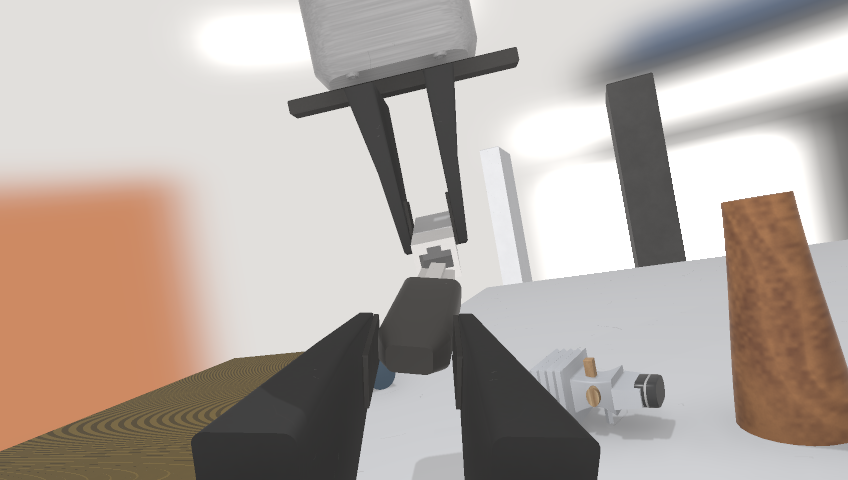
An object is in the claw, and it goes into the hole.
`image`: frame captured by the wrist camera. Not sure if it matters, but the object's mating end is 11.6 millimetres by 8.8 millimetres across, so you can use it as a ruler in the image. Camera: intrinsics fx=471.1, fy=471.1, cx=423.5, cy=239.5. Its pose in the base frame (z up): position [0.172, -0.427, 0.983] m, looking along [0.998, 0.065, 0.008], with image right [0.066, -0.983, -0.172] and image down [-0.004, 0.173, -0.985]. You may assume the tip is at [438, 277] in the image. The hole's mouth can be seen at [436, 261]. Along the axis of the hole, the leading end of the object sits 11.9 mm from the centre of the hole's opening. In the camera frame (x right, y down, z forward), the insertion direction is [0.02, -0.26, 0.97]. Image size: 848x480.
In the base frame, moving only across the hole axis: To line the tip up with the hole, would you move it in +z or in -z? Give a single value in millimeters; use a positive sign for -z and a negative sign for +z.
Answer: -2
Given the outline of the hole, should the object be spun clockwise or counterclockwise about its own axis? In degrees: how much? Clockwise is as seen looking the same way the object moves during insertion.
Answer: 13 degrees counterclockwise
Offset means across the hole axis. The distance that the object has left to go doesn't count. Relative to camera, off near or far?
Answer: Far
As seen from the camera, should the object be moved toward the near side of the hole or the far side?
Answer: near
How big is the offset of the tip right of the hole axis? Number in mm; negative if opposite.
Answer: 0
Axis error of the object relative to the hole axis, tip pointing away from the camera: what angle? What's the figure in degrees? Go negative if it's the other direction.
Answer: -1
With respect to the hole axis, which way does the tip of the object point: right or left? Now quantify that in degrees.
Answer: 8 degrees right
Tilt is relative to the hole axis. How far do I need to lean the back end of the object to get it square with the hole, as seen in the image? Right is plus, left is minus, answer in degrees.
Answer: 8°
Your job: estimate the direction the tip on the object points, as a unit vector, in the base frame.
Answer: [0.96, -0.14, 0.25]
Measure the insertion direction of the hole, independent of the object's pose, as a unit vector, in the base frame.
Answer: [0.97, 0.00, 0.26]
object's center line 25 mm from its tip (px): [427, 307]
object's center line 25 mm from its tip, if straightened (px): [439, 306]
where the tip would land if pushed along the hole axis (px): [437, 267]
